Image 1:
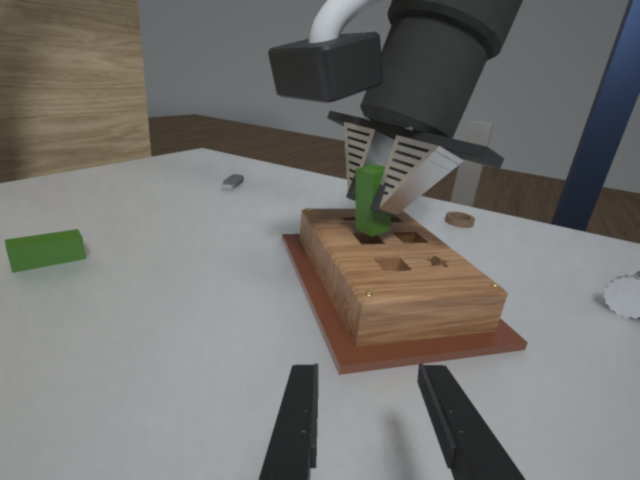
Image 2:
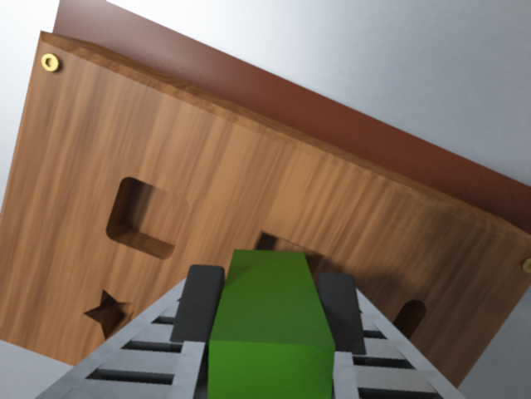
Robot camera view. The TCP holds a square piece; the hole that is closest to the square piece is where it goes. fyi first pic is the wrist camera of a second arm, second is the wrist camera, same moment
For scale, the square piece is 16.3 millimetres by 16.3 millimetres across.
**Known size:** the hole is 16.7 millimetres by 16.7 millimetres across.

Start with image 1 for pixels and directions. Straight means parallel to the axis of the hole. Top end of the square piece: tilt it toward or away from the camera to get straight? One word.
away

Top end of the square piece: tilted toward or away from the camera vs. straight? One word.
toward

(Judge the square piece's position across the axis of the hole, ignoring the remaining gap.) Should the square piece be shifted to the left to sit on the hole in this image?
Yes

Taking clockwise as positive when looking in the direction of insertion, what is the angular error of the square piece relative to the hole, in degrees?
-20°

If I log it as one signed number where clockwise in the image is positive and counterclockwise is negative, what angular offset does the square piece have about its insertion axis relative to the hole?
-20°

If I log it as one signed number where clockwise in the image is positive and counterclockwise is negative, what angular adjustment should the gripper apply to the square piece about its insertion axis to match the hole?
20°

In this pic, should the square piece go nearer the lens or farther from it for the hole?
Farther

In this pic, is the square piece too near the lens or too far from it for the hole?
Too near

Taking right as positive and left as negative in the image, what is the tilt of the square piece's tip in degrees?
7°
